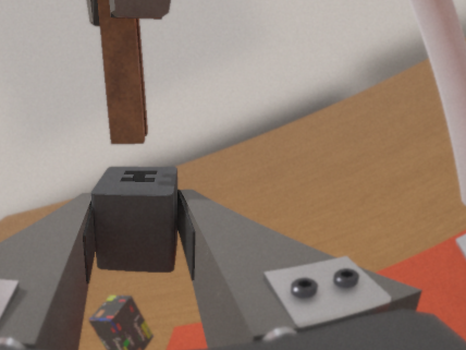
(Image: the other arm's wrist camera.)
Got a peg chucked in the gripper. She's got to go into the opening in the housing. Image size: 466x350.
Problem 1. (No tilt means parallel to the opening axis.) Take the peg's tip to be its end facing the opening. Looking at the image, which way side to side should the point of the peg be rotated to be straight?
Left
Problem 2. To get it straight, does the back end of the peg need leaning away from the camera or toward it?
Away from the camera
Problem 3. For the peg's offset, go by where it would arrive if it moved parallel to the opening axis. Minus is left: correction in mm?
3 mm
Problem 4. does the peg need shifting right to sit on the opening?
yes
